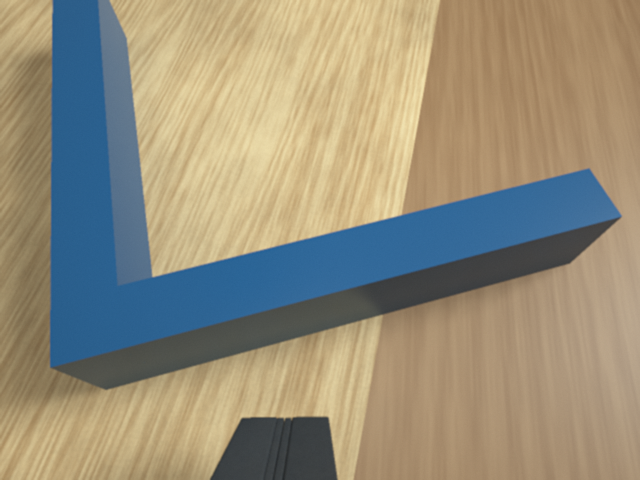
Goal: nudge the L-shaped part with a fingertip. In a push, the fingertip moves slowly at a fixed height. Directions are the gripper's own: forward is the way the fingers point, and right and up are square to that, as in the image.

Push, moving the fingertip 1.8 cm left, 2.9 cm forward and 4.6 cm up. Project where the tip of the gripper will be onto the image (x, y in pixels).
(228, 242)

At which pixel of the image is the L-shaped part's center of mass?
(215, 202)

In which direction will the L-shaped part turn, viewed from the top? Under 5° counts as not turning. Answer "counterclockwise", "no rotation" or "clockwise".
no rotation

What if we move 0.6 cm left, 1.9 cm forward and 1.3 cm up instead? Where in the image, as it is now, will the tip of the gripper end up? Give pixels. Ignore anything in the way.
(266, 369)

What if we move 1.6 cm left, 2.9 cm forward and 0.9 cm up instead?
(239, 370)
